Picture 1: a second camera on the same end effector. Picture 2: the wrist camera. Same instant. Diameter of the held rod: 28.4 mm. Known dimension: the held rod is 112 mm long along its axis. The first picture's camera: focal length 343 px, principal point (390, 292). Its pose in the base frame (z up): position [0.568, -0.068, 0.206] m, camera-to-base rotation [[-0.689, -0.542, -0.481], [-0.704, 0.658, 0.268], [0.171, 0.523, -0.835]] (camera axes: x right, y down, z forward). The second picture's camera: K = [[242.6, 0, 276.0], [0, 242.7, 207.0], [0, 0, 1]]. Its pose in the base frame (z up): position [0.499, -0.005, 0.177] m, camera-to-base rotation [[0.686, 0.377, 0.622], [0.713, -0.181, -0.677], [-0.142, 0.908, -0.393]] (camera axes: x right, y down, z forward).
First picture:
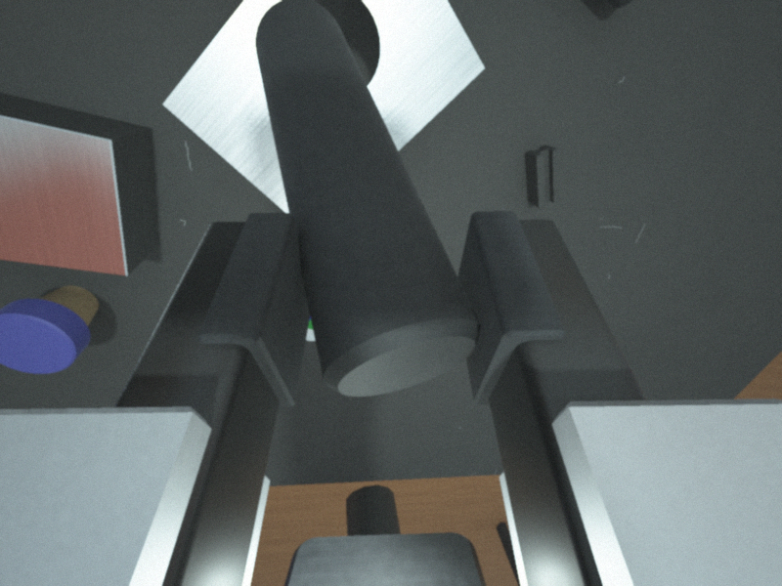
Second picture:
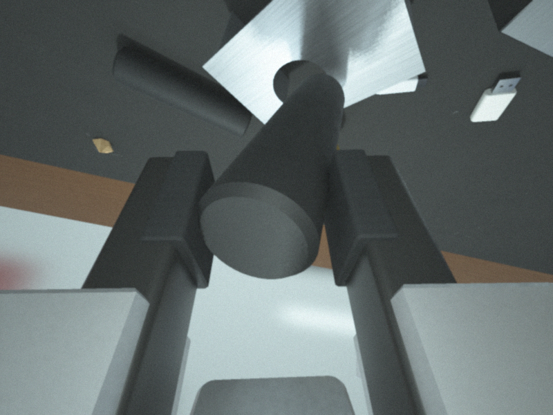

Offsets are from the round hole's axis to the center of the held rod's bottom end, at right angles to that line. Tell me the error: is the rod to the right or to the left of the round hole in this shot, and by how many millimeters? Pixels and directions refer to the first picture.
To the left, 11.3 millimeters

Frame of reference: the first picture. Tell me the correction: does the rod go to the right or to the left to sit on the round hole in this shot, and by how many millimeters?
To the right, 11.3 millimeters

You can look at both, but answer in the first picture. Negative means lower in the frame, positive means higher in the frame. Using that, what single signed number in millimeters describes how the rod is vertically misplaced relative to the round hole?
-1.5 mm

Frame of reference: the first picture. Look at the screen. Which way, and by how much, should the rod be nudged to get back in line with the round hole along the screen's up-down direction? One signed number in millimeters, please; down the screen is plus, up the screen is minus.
-1.5 mm

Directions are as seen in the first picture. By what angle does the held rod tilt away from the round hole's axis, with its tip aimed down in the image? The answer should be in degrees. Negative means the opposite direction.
-27

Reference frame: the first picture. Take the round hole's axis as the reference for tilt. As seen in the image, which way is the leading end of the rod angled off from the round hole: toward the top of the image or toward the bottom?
top

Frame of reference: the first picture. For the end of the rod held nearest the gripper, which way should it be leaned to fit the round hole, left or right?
left
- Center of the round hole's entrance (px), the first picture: (334, 46)
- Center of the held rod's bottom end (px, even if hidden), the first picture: (301, 49)
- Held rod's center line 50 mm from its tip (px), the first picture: (332, 144)
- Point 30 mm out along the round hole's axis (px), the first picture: (337, 38)
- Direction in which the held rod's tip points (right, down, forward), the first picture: [-0.29, -0.83, 0.48]
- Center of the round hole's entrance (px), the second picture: (300, 87)
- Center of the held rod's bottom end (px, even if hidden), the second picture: (318, 101)
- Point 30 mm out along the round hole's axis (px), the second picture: (294, 126)
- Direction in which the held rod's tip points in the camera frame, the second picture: [0.26, -0.60, 0.75]
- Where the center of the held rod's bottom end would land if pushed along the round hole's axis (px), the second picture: (320, 87)
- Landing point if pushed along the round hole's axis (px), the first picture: (302, 51)
